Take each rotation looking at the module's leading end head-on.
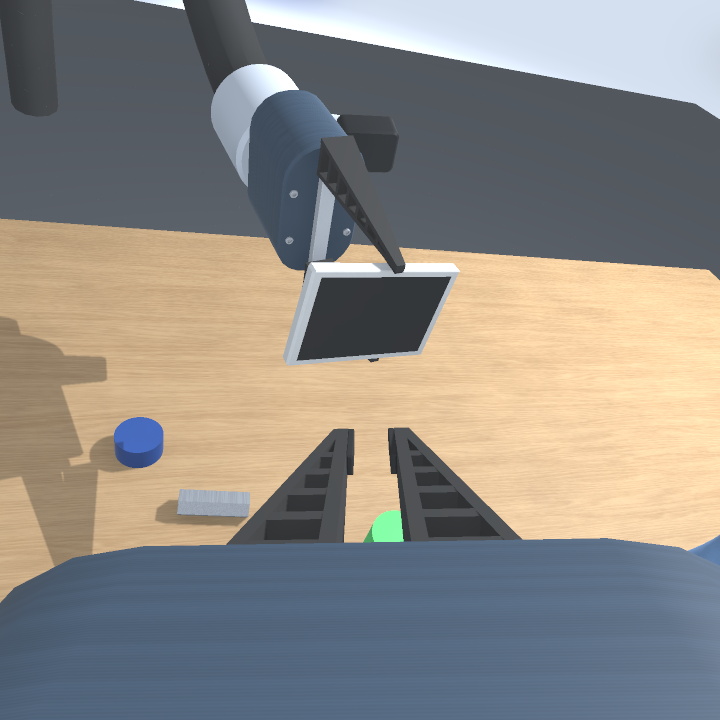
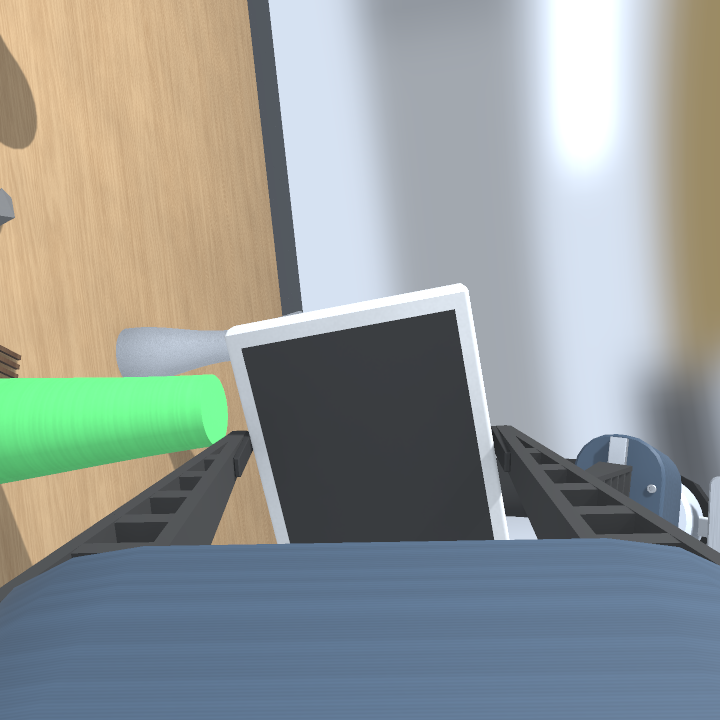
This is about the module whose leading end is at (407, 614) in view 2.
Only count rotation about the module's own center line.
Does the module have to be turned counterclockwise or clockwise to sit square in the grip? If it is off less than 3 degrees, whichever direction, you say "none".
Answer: Clockwise

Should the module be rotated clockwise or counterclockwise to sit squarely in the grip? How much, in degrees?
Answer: 5 degrees clockwise
